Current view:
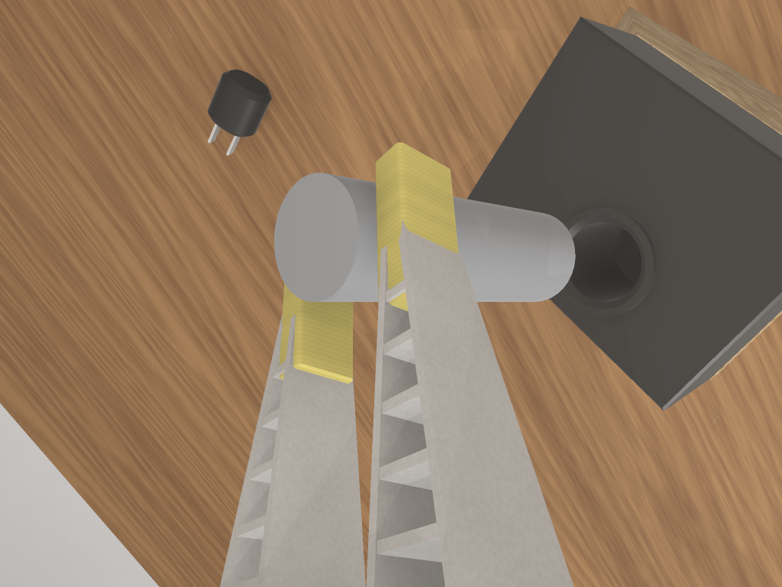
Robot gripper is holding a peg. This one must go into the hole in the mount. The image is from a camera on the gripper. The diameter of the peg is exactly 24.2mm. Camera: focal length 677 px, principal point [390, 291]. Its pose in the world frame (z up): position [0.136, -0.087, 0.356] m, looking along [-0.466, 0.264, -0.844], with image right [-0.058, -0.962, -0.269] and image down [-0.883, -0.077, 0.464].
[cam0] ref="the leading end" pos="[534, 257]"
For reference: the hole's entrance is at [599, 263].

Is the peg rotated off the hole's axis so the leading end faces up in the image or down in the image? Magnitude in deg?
Down, 8 degrees
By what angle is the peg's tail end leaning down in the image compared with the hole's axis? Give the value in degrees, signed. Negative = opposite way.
-8
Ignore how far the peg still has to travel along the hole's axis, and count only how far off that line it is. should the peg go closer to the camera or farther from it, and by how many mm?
closer to the camera, 1 mm
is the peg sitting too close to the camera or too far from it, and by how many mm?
too far from the camera, 1 mm
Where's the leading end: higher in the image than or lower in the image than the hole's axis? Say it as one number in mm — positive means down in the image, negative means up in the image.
-5
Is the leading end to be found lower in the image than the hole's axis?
No
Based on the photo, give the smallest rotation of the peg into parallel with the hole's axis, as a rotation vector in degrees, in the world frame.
[3, -7, 3]
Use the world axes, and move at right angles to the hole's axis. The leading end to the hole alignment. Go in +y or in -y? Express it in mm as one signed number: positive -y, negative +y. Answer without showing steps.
2
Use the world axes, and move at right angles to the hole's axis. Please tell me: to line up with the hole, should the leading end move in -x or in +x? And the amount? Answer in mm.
-x, 4 mm
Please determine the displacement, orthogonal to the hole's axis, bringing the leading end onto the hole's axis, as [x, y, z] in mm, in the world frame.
[-4.4, -2.3, 2.5]
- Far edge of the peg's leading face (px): [497, 265]
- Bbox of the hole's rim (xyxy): [562, 222, 638, 302]
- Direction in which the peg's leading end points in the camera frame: [0.68, 0.01, 0.73]
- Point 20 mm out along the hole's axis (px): [568, 270]
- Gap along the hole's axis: 35 mm
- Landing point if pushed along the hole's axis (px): [593, 246]
